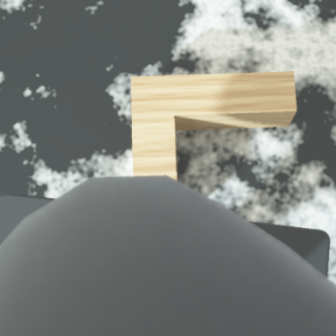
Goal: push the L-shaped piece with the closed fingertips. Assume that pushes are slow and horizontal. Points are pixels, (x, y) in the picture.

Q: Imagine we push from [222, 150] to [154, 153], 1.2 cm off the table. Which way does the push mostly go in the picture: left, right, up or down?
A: left

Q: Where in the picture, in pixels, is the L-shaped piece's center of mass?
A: [191, 128]

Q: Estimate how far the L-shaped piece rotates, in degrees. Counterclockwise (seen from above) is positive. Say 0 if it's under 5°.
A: -12
